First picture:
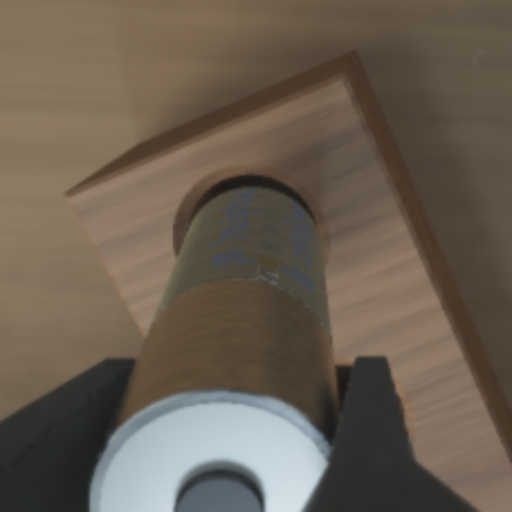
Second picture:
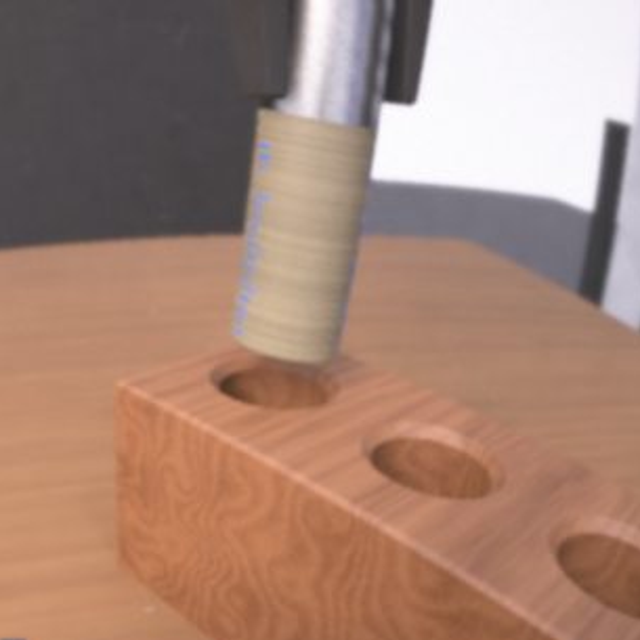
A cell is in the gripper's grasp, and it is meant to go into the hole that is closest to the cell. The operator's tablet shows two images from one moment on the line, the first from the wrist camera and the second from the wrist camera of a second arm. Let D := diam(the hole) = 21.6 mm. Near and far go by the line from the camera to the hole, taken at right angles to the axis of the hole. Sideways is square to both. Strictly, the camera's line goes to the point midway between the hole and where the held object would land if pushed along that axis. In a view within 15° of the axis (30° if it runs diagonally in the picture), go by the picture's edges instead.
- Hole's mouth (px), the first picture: (251, 241)
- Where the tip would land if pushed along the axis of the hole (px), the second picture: (280, 379)
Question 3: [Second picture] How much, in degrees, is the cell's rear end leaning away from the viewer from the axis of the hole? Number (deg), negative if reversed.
2.7
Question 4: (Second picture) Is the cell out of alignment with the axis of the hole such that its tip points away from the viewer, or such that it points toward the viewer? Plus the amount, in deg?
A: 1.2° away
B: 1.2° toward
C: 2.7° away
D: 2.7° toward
D
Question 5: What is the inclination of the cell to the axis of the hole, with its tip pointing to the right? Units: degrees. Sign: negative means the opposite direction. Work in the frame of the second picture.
-5.5
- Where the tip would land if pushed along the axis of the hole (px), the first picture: (261, 238)
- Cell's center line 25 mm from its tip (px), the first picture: (246, 310)
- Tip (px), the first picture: (254, 252)
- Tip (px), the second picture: (284, 343)
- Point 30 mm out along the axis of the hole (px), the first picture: (217, 306)
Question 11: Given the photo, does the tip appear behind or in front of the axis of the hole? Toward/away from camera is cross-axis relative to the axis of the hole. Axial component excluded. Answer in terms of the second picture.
Behind
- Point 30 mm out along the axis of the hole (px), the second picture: (285, 229)
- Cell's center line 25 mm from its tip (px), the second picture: (305, 216)
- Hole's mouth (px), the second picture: (274, 380)
